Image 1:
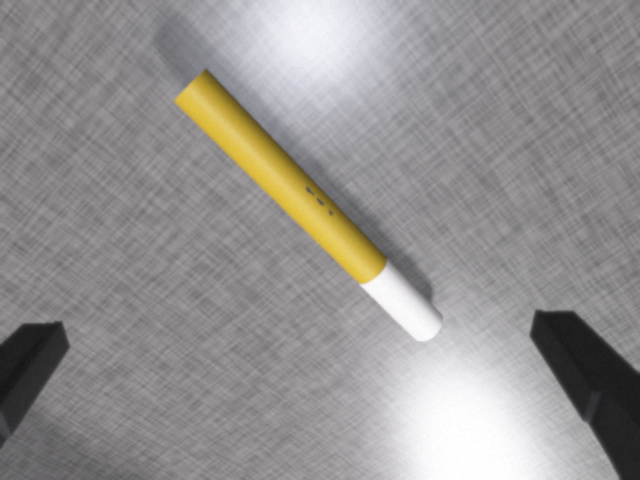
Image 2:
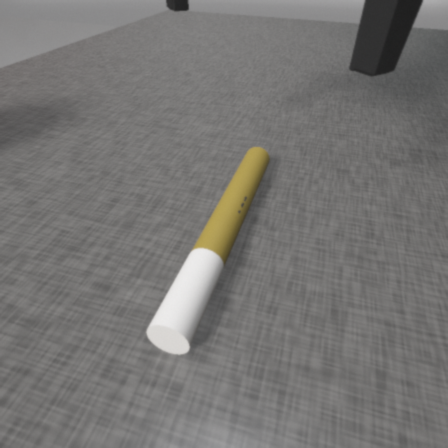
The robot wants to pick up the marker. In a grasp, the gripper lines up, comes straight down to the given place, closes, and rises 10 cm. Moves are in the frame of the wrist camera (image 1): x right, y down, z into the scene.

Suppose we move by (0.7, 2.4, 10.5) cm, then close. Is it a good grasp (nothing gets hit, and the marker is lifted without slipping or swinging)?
No.

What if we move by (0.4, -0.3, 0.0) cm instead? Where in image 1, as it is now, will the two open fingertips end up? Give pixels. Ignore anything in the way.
(84, 319) and (548, 308)

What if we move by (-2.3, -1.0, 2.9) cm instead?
(40, 278) and (411, 270)

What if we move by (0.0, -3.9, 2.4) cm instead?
(110, 180) and (495, 172)

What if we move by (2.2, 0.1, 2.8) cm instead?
(191, 317) and (563, 308)

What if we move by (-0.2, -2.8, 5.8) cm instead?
(147, 221) and (455, 214)

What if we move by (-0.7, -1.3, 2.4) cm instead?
(86, 270) and (470, 261)
